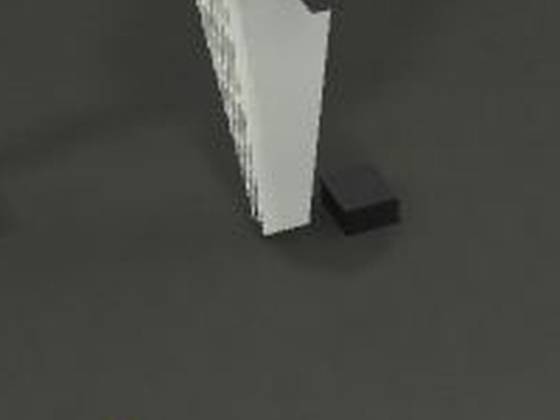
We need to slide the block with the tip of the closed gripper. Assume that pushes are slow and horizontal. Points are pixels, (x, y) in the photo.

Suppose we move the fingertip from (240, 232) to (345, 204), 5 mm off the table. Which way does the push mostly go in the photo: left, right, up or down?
right

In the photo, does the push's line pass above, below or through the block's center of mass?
Through it

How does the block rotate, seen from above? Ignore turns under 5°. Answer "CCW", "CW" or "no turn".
no turn
